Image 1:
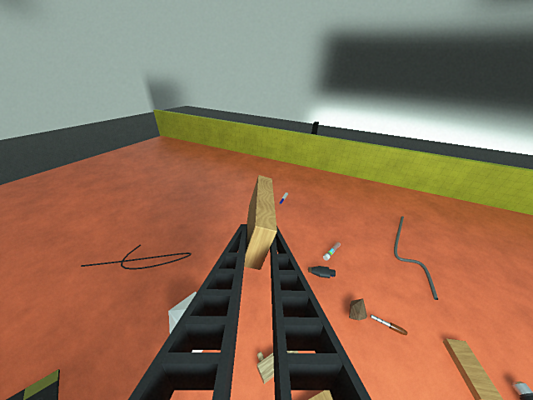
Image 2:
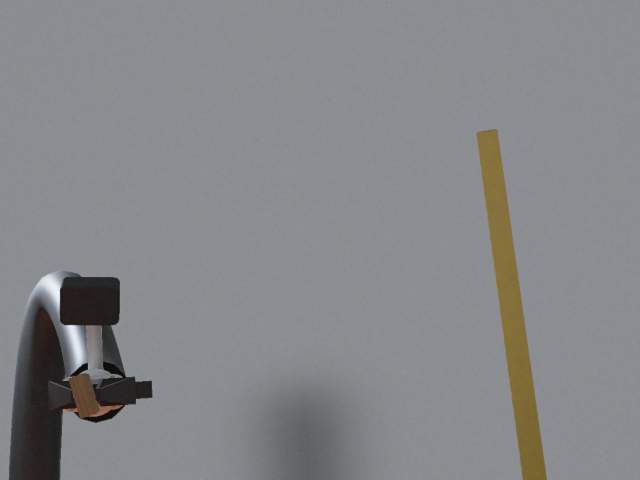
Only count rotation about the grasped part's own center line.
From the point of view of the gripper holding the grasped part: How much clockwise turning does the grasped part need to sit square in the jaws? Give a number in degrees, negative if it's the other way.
-15
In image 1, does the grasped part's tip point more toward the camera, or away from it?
away
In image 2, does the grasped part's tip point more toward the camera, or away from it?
toward
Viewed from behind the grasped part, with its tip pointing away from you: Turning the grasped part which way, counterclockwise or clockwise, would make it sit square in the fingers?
counterclockwise
